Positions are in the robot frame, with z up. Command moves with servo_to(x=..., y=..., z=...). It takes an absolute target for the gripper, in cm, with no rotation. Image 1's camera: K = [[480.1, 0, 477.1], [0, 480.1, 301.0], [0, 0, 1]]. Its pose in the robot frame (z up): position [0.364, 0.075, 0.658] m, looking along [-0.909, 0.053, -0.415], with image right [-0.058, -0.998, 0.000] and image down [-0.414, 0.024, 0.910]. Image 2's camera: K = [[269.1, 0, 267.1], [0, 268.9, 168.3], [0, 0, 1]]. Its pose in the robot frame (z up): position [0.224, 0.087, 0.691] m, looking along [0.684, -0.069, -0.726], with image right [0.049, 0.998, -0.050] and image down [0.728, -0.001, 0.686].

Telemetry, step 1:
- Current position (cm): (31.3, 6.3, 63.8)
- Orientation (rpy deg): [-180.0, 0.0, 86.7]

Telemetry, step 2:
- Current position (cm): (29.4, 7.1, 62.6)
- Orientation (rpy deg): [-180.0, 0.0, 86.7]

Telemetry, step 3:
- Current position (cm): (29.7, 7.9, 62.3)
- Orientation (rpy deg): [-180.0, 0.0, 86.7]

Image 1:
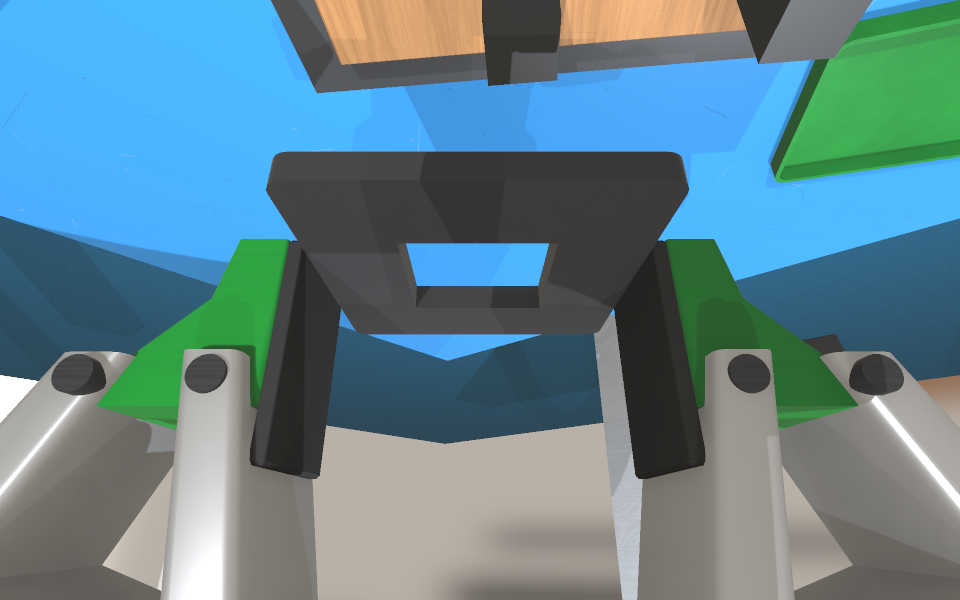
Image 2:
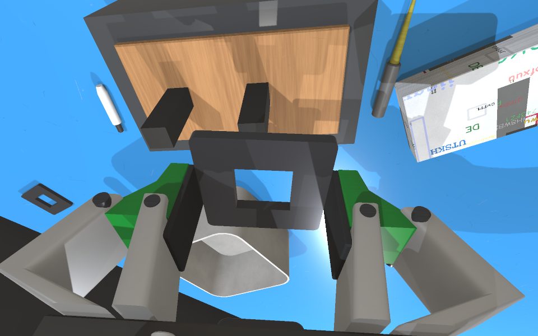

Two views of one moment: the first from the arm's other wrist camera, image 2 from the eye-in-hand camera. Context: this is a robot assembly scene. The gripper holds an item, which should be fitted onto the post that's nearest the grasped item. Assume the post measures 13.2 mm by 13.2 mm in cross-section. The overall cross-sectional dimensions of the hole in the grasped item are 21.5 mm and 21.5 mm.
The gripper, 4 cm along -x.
servo_to(x=25.7, y=7.9, z=62.3)

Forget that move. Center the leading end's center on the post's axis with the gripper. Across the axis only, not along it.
servo_to(x=30.2, y=7.1, z=62.3)

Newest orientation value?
[-180.0, 0.0, 86.7]
